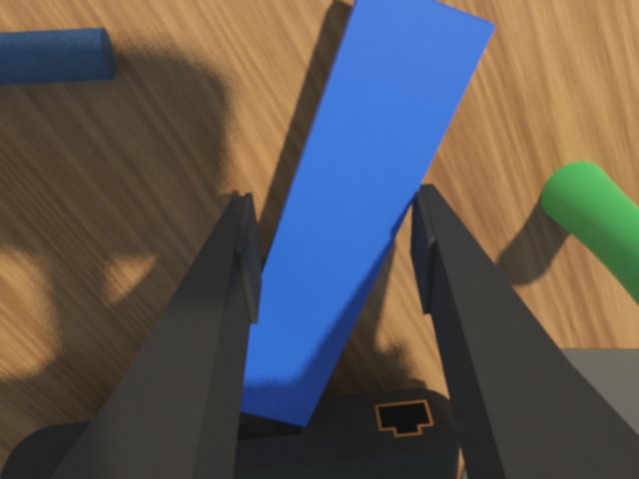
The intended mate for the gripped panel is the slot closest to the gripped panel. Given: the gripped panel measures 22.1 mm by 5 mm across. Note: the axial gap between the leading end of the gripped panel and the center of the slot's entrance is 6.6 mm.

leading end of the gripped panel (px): (262, 408)

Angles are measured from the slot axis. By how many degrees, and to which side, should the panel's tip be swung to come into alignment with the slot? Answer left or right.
23 degrees, right

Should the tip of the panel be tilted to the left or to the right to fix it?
The tip should be tilted to the right.
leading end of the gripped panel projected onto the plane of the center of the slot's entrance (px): (266, 427)
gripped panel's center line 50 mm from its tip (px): (331, 239)

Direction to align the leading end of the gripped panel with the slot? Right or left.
left
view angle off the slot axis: 42 deg

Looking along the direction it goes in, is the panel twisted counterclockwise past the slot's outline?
No.
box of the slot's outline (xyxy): [209, 417, 301, 443]
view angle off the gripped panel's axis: 44 deg
